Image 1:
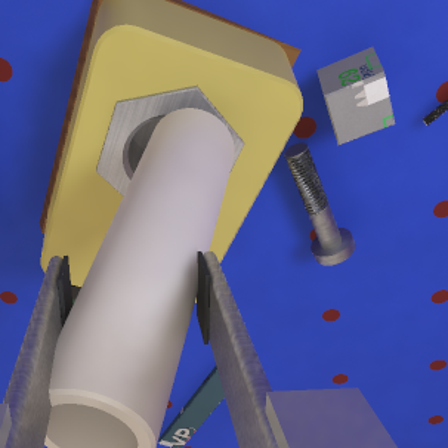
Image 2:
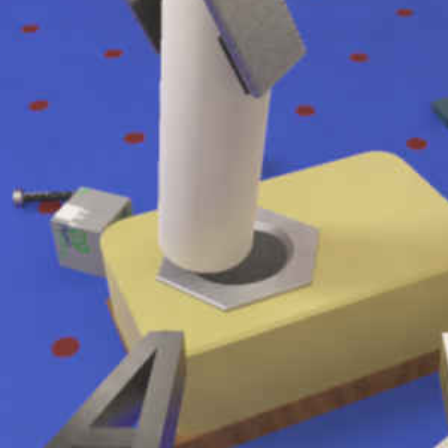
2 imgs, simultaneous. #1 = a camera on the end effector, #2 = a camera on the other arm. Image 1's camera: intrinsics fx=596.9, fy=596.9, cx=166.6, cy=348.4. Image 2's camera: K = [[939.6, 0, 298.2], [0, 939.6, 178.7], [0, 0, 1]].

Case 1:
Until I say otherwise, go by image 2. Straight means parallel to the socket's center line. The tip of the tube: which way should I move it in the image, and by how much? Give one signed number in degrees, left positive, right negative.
-8°
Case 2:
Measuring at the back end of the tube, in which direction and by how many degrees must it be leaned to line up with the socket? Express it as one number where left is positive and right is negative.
+8°
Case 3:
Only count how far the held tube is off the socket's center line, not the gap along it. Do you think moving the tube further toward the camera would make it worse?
No
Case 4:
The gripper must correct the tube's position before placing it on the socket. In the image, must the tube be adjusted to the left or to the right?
To the right
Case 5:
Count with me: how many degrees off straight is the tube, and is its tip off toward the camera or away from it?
12 degrees, away from the camera.
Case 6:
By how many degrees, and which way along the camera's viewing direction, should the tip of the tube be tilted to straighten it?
12° toward the camera
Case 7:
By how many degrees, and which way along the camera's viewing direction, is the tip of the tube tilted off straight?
12° away from the camera
